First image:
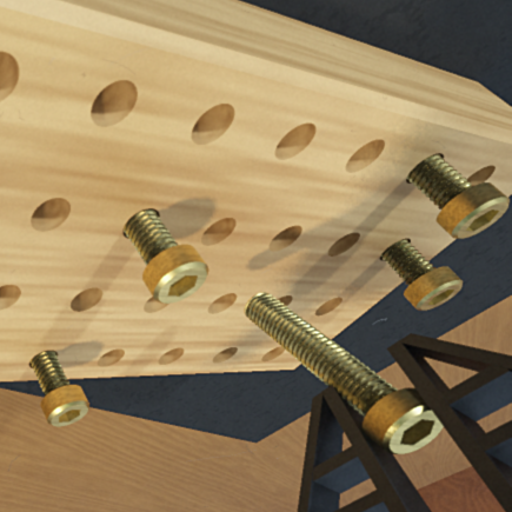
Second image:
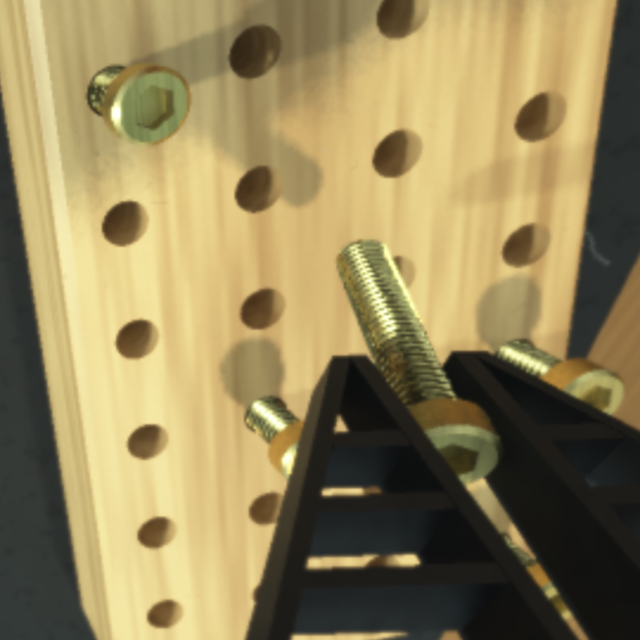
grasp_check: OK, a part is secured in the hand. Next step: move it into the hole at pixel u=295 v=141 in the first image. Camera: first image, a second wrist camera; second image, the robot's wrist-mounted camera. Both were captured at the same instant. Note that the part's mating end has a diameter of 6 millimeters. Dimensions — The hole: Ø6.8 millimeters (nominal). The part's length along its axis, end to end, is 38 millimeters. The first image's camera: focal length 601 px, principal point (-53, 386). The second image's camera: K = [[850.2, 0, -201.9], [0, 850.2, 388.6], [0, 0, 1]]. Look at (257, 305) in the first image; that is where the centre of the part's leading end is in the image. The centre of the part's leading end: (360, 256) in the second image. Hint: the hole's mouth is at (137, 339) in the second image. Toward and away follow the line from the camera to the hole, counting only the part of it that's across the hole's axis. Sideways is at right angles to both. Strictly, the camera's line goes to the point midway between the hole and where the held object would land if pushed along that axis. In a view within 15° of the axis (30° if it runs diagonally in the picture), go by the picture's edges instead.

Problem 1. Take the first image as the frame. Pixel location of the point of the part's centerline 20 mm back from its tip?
(328, 361)

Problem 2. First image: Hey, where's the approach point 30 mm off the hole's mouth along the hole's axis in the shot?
(422, 273)

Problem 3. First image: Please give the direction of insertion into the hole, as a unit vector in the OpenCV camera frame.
[-0.28, -0.81, 0.52]

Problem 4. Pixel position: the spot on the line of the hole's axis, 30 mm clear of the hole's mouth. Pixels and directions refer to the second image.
(225, 435)

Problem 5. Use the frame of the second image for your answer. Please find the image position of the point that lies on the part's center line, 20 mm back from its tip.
(400, 349)

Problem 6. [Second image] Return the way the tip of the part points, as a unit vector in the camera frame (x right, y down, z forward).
[0.24, -0.66, 0.71]

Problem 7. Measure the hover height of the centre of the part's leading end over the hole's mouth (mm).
11

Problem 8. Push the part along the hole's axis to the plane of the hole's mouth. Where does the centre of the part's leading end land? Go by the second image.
(315, 233)

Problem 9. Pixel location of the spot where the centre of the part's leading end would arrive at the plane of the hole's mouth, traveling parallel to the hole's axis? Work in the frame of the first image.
(228, 265)

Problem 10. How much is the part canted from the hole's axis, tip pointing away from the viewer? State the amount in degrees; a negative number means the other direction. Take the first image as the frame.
18

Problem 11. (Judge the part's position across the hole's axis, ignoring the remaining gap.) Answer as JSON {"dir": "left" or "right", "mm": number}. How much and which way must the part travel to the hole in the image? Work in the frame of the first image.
{"dir": "right", "mm": 20}

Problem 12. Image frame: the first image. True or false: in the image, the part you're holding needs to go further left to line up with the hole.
False

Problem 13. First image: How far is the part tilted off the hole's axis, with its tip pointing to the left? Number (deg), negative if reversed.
12

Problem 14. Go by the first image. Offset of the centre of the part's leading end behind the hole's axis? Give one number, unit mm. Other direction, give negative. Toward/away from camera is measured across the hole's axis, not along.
20

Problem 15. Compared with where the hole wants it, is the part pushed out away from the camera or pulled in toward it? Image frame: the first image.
Pushed out
